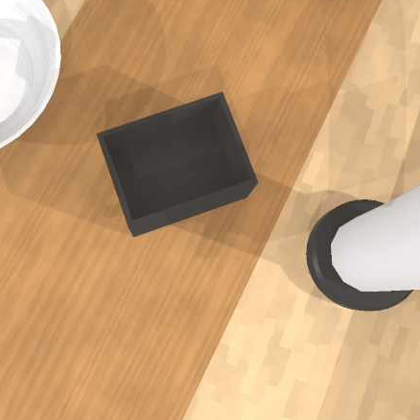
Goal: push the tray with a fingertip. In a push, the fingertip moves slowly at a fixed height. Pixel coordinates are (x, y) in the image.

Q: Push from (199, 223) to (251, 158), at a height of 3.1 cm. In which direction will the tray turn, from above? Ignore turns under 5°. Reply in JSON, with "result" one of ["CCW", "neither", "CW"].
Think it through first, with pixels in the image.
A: In the image, it goes mostly up.
The center of mass is at (176, 169).
The push's line passes right of the center of mass.
Pushing up, right of the center of mass, turns it counterclockwise.
Answer: {"result": "CCW"}
